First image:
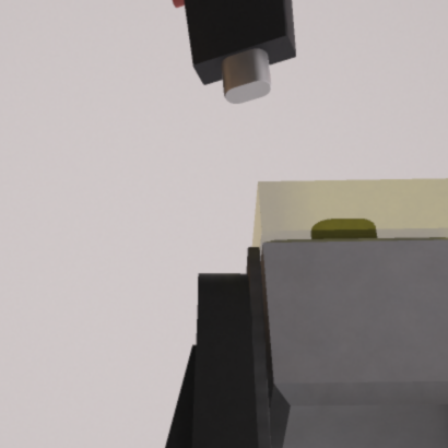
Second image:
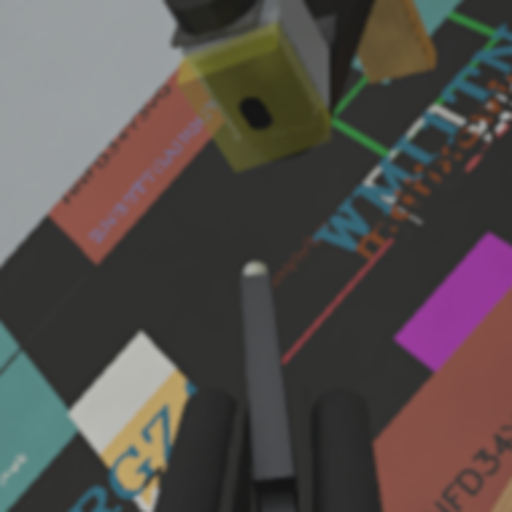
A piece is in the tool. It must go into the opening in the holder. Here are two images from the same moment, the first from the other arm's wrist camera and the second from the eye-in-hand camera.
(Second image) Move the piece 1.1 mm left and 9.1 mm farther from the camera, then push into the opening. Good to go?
Not yet. That move goes the wrong way. Tilt the piece's tail end 6 deg left, pivoting on its tip. Twist it 22 deg counterclockwise, as seen from its tail end. Shift the piece 1.1 mm left and 9.1 mm closer to the camera. Then guide it straight in.
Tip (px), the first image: [247, 92]
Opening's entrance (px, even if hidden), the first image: [343, 230]
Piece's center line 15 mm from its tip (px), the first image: [238, 5]
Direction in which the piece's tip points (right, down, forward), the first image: [0.04, 0.86, -0.50]
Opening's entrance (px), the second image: [255, 113]
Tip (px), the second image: [256, 276]
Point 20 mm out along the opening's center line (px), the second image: [251, 208]
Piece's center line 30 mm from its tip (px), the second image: [273, 453]
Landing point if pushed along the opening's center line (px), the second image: [260, 159]
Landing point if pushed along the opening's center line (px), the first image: [260, 250]
